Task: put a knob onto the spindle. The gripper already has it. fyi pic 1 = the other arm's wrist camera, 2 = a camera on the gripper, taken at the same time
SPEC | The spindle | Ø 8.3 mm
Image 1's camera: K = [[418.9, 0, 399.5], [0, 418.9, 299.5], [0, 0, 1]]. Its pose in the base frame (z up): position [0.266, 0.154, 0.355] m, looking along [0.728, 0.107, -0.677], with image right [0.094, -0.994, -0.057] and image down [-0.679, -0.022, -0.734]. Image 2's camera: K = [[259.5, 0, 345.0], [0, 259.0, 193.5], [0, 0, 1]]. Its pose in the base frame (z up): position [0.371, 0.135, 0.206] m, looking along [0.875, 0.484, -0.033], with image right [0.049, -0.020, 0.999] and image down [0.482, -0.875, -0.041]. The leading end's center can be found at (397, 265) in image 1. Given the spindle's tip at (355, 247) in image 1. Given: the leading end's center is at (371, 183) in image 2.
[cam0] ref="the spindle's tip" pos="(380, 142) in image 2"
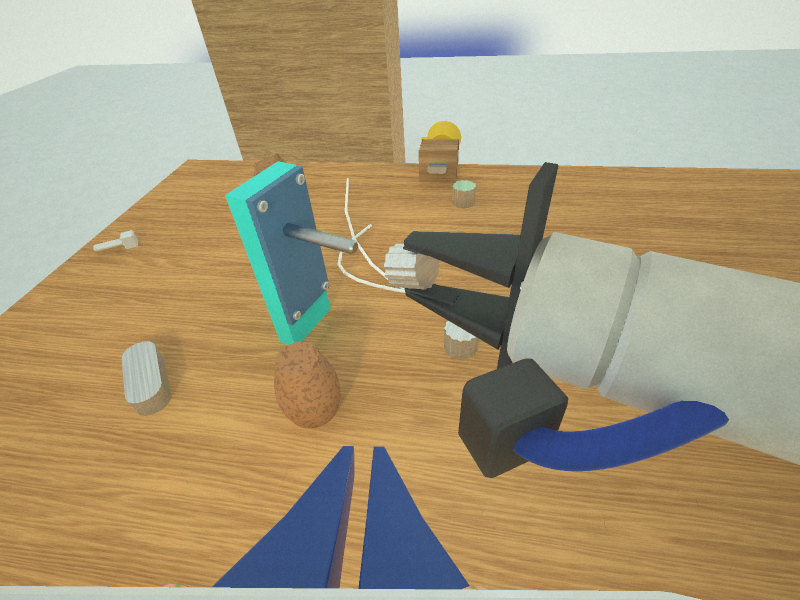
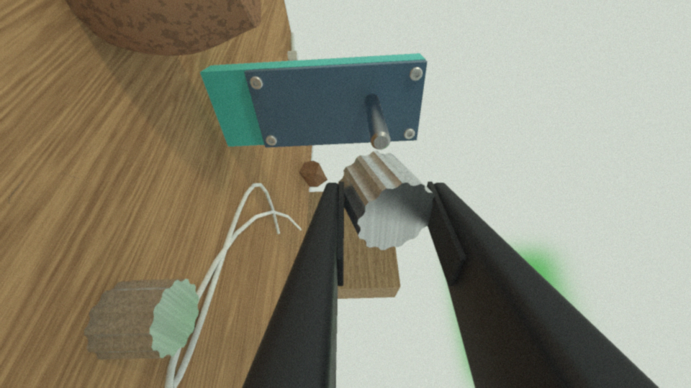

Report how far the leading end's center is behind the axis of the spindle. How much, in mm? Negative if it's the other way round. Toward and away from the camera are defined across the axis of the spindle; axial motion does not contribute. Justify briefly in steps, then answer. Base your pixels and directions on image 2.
Image 2: leading end at (371, 183), spindle at (380, 142)
Image 1: leading end at (397, 265), spindle at (355, 247)
Let g be the gap along the axis, d the offset away from image 2's camera, and s the offset to the right in image 2
s ≈ -6.1 mm
In image 2 it looks 12.6 mm out along the axis: 0.48 g + 0.87 d + 0.05 s = 12.6
In image 1 it looks 24.9 mm out along the axis: 0.87 g + 0.31 d - 0.38 s = 24.9
Solving: g = 25.7 mm, d = 0.6 mm
Answer: +0.6
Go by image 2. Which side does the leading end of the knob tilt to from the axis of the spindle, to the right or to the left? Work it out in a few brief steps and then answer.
Leading end at (371, 183)
10 mm back along its center line: (383, 199)
If it were straight, that would be at (374, 202)
The difference has a component of 9.7 px to the right
At about 3.23 px/mm, that's 9.7 / 3.23 = 3.0 mm
Its rear end leans asin(3.0 / 10) = 17° that way, so its leading end points to the left
Answer: Left
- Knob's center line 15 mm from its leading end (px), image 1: (419, 266)
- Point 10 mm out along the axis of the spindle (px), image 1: (370, 251)
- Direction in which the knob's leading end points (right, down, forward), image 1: [-0.80, -0.08, 0.59]
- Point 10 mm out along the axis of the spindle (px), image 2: (383, 154)
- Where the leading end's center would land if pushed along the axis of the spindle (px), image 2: (366, 146)
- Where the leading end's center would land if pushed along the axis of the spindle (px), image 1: (357, 254)
